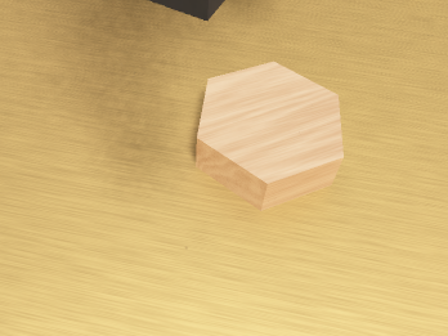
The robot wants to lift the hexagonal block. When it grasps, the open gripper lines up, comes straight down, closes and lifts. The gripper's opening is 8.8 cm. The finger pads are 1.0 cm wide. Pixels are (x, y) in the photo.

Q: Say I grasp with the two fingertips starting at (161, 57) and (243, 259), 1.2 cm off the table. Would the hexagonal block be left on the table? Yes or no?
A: Yes
